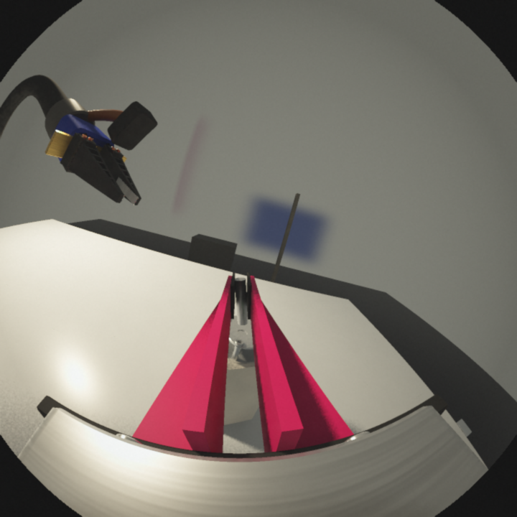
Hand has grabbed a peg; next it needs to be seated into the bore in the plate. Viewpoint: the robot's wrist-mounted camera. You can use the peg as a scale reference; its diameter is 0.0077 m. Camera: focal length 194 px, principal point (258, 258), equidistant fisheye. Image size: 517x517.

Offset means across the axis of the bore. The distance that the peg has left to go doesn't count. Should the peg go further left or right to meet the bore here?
right
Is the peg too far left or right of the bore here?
left
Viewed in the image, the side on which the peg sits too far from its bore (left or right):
Left
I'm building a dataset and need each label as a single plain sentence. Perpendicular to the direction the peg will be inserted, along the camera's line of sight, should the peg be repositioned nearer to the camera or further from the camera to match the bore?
It should be repositioned further from the camera.
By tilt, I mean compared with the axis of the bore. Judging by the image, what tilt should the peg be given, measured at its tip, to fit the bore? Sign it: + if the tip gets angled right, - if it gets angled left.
-17°
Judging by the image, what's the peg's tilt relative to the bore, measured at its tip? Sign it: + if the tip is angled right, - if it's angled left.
17°
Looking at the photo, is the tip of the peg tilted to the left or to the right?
To the right.
